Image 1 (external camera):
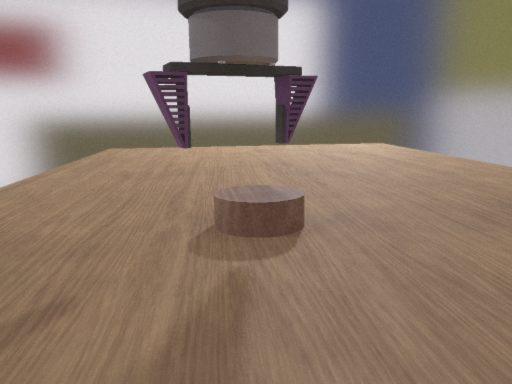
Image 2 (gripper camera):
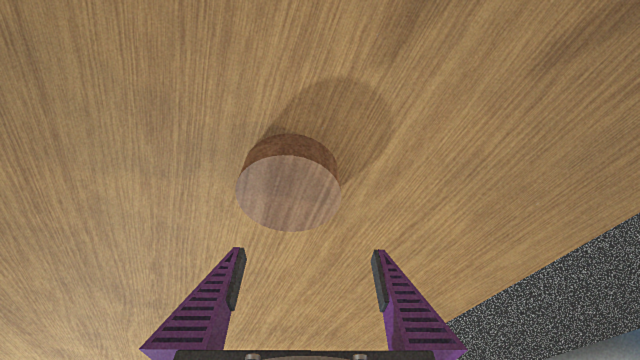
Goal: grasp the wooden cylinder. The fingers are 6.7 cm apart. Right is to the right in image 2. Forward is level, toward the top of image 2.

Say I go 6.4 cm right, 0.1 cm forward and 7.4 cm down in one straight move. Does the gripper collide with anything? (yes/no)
yes
